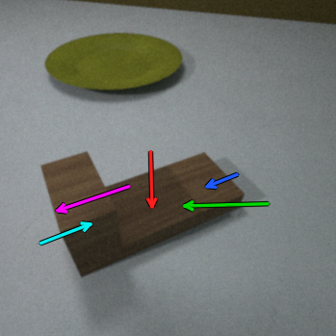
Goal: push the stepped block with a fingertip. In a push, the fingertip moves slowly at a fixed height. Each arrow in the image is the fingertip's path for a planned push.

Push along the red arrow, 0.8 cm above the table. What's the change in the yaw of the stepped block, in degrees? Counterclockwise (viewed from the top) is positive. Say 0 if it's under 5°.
-21
